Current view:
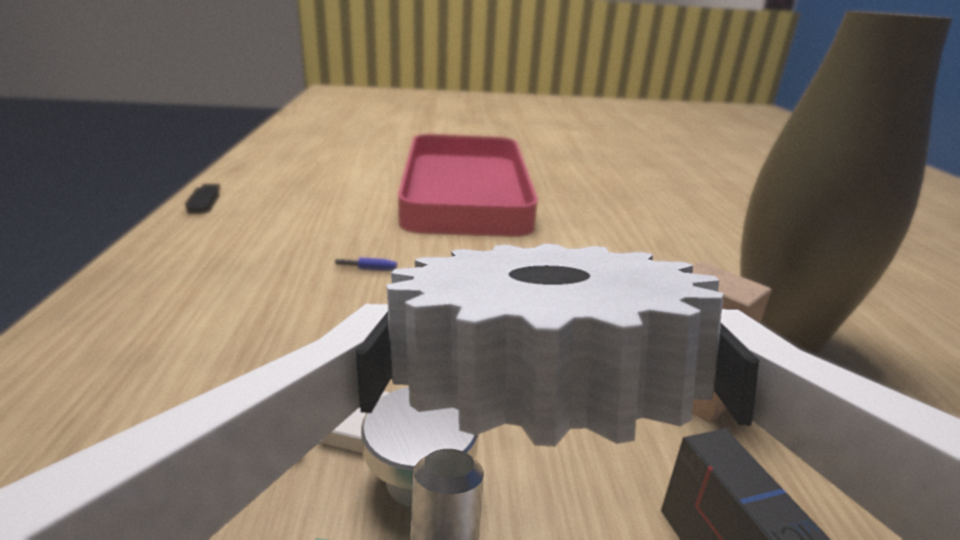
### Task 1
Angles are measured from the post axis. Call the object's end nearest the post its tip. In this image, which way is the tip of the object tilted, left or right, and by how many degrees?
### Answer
Right, 4 degrees
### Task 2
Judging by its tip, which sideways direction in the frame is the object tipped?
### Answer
Right
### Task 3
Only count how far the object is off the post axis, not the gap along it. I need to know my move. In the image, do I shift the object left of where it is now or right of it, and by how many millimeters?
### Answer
Left of it, 16.6 mm
